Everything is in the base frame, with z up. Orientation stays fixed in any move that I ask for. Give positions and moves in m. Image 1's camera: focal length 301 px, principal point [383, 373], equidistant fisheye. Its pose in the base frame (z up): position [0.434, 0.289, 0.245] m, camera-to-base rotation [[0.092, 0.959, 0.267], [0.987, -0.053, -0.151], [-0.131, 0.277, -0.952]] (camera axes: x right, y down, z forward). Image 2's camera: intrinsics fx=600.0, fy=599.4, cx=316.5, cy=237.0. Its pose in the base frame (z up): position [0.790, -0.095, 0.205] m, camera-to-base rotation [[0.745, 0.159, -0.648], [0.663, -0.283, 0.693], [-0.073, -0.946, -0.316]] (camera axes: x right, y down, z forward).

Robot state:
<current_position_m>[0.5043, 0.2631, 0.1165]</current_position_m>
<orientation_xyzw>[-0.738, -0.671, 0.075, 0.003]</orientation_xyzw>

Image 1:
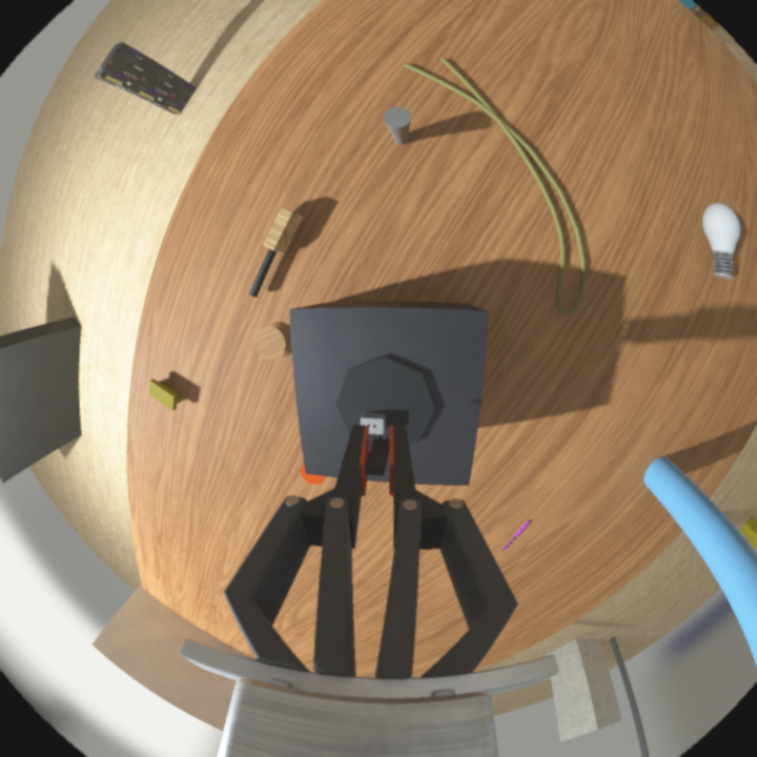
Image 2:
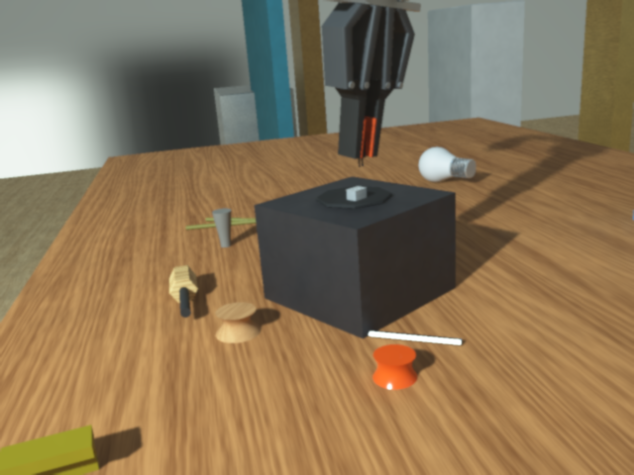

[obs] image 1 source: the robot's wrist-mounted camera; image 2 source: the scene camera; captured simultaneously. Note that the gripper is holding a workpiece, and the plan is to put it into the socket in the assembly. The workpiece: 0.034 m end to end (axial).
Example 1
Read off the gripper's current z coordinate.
0.1165

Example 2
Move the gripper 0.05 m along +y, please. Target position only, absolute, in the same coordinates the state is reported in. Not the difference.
[0.5043, 0.3131, 0.1165]

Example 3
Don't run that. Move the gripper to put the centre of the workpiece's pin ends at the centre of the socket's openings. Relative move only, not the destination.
[0.0014, -0.0089, -0.0153]
